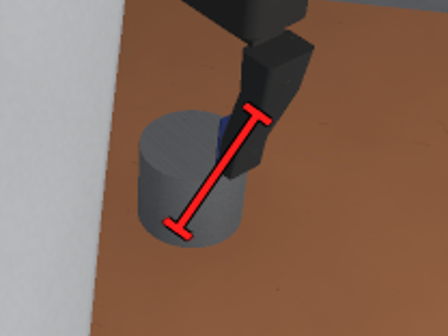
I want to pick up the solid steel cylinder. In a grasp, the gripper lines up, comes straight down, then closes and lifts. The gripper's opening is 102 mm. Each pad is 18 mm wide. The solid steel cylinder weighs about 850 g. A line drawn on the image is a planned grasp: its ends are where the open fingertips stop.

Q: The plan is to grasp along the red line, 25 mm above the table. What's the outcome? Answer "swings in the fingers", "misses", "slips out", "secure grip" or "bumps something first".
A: secure grip
